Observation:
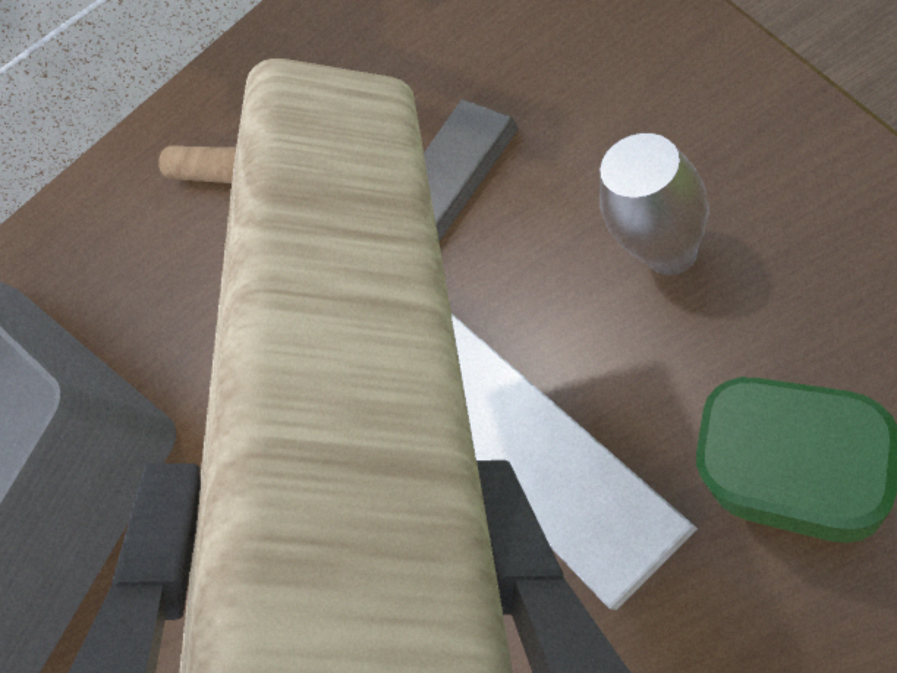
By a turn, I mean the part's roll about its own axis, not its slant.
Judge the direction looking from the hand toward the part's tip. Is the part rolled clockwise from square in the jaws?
yes
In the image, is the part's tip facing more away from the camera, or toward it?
away
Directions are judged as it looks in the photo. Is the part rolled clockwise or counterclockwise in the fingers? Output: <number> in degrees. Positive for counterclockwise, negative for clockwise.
-10
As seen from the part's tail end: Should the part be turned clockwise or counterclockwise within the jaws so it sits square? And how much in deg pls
counterclockwise, 10 degrees
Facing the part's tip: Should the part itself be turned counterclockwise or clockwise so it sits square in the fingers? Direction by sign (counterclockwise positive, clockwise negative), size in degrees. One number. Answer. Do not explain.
-10
